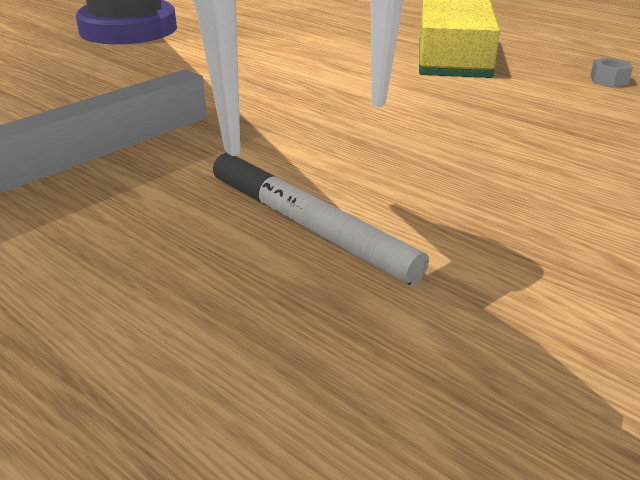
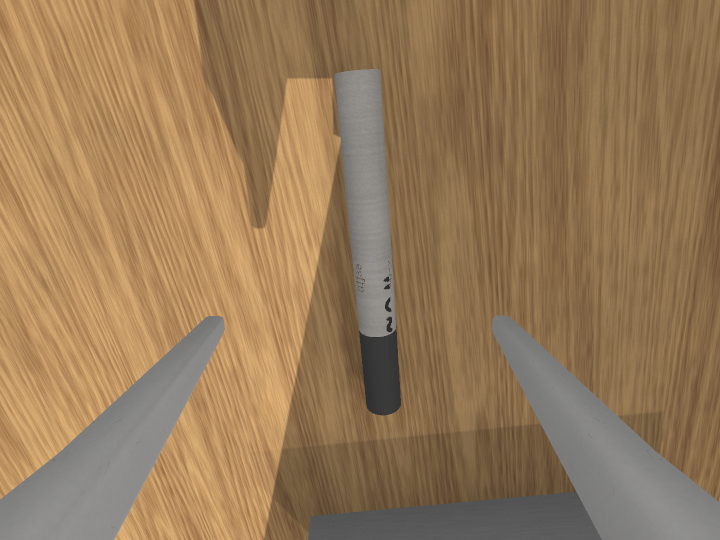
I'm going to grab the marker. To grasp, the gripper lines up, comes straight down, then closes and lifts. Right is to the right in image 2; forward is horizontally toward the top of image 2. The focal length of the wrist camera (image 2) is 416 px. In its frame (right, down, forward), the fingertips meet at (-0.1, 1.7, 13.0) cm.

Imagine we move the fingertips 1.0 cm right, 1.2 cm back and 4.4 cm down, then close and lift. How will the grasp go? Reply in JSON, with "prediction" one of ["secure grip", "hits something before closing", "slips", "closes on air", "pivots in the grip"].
{"prediction": "secure grip"}
